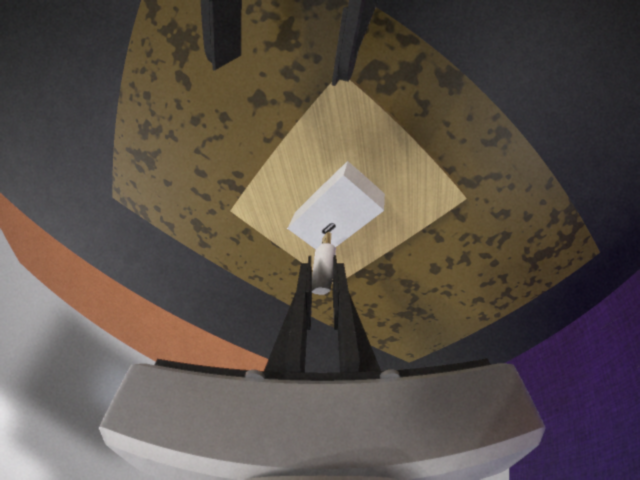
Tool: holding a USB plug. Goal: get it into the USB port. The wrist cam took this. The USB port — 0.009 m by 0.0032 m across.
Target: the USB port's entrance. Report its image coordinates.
(328, 228)

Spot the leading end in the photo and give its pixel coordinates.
(326, 235)

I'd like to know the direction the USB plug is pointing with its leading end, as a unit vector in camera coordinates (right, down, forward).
[0.10, -0.89, 0.45]

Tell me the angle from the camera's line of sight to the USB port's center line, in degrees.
40°

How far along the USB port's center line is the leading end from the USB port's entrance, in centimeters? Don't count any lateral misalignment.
0.82 cm

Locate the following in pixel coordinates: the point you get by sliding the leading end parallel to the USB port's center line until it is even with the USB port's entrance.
(330, 225)

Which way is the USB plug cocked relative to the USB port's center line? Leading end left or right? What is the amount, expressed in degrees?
Left, 9°

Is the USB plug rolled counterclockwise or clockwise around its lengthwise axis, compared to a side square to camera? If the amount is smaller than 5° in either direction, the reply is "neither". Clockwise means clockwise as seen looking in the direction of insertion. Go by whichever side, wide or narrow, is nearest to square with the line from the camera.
Clockwise

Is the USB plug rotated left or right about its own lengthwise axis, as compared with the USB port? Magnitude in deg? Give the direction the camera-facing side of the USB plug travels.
Left, 15°

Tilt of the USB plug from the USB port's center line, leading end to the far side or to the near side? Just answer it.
Near side

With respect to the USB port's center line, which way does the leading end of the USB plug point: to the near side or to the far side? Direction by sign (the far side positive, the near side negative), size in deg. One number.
-20

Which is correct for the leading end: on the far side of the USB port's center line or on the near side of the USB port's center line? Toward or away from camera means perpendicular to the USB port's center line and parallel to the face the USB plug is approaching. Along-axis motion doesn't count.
Near side

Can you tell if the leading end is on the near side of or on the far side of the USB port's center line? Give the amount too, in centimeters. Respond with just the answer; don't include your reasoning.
Near side, 0.26 cm

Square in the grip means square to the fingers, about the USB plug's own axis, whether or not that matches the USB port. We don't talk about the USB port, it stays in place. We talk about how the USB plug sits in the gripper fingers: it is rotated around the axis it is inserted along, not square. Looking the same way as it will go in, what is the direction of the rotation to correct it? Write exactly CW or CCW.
CCW

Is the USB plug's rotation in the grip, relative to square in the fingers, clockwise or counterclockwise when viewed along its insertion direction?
Clockwise

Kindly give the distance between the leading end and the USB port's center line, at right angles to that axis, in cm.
0.26 cm
